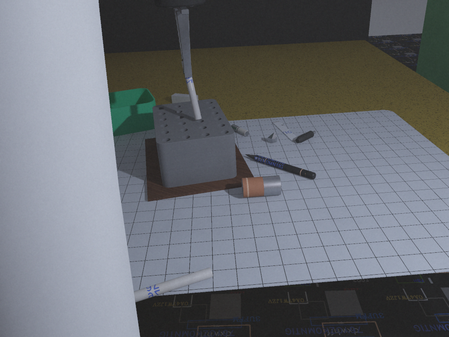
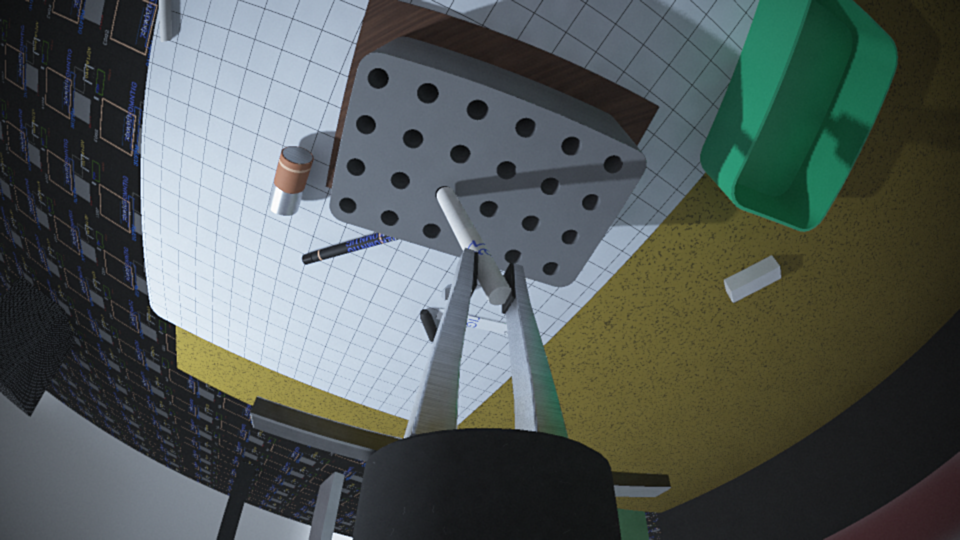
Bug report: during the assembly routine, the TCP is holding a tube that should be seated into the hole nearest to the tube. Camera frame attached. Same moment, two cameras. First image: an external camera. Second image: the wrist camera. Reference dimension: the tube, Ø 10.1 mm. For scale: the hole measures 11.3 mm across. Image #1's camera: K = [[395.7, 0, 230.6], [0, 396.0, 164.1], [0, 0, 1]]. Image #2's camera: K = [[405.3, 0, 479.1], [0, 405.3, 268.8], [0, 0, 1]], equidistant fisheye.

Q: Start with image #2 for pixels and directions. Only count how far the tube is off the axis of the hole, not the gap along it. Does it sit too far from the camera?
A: No.
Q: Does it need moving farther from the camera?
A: Yes.
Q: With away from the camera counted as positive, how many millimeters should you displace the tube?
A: 2.2 mm
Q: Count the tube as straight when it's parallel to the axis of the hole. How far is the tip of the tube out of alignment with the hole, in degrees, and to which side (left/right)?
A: 19.8 degrees, left
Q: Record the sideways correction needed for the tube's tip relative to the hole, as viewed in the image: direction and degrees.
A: Right, 19.8°
